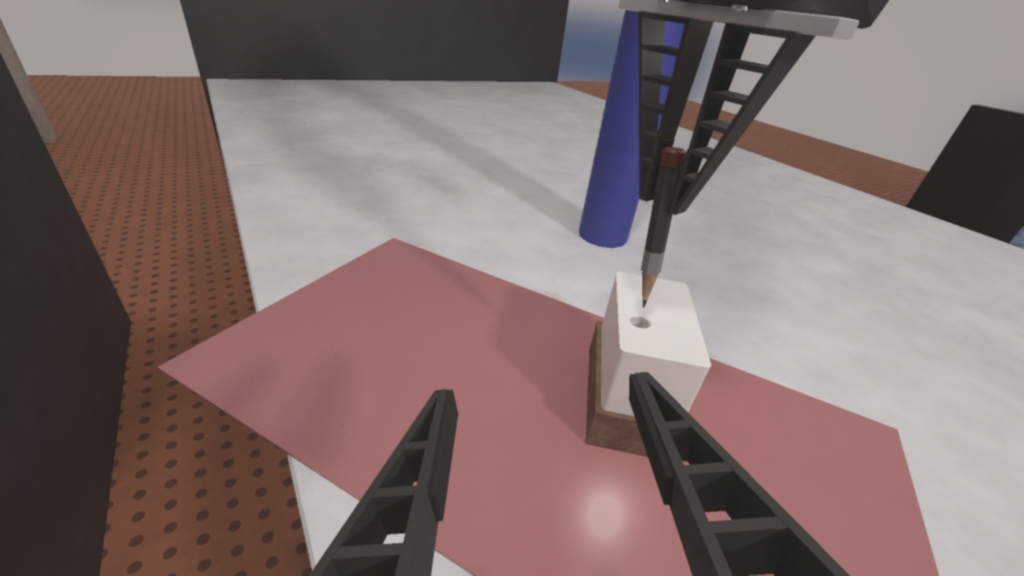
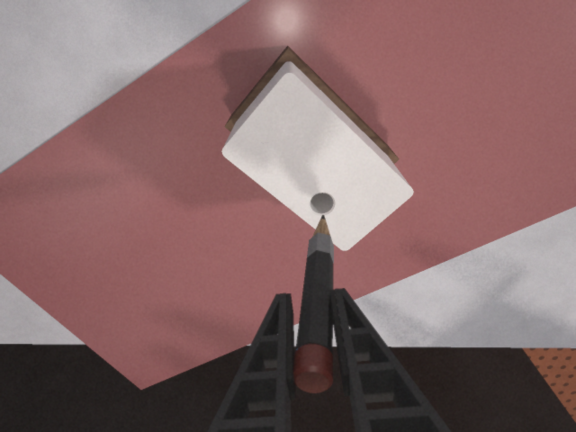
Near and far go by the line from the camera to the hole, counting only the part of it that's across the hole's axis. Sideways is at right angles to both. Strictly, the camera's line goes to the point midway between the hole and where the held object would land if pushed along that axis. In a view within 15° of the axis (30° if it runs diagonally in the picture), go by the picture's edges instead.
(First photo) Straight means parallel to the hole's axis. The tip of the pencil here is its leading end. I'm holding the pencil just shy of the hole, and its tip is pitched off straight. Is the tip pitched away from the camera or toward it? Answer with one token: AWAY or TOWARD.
TOWARD

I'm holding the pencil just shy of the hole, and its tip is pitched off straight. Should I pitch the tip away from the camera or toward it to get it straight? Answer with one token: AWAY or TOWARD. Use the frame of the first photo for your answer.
AWAY

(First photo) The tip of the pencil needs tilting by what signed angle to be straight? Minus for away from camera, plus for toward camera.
-3°

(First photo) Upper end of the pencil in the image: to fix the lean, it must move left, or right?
right

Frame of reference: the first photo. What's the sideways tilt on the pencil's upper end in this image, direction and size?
Left, 6°
